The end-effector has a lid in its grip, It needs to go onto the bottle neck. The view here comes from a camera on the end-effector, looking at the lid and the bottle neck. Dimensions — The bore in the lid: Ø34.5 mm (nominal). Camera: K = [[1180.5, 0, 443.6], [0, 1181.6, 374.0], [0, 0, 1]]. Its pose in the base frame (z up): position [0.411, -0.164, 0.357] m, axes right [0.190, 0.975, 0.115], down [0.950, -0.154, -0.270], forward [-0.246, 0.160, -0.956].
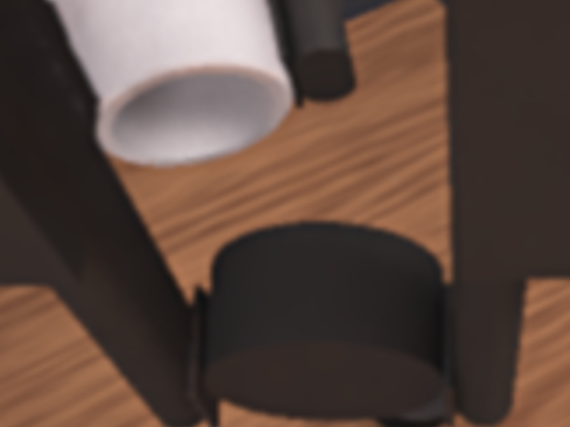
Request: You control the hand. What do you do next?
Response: Tilt the lid's tail end 16 deg right and 5 deg farther from the camera, pivoting on its leading end. Shift the lid 0.0144 m left and 0.0049 m closer to the camera. Then slide it straight on.

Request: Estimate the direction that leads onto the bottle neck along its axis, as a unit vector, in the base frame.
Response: [-1.00, -0.09, -0.01]

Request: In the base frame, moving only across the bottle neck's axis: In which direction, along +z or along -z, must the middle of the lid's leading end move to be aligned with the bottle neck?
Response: +z

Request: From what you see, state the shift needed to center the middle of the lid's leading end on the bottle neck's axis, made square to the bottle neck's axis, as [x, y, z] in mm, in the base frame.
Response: [1.2, -14.7, 3.9]
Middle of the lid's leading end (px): [328, 273]
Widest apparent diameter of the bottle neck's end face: 195 px
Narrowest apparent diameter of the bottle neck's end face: 95 px
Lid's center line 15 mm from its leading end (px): [325, 360]
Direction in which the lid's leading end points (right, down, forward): [-0.01, -0.94, 0.34]
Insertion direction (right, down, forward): [-0.27, -0.93, 0.24]
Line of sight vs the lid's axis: 65 deg
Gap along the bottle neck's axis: 0.0296 m
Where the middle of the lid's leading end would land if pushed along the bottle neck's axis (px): [284, 112]
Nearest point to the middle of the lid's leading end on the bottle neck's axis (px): [237, 284]
